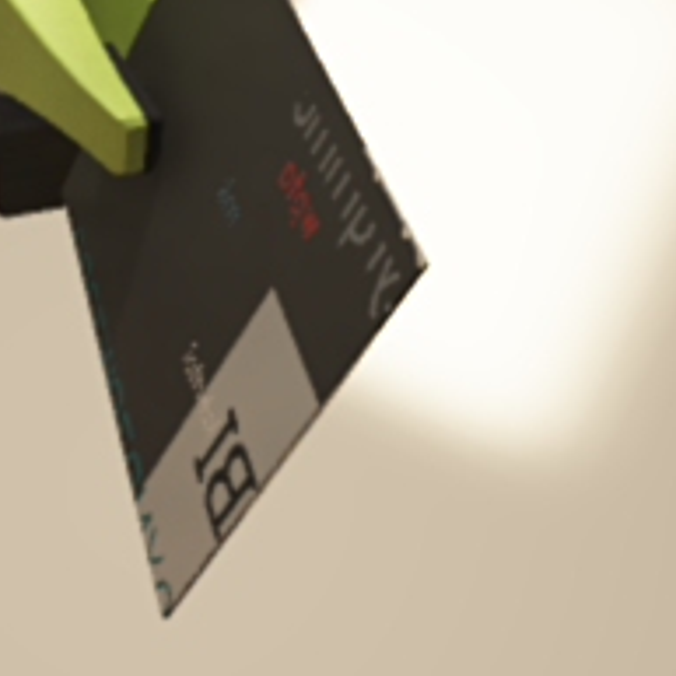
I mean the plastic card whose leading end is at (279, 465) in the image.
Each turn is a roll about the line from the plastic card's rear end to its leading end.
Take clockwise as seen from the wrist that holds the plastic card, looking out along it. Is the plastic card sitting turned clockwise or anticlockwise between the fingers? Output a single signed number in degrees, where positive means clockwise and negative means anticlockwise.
-21
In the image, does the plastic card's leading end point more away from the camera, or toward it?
Toward
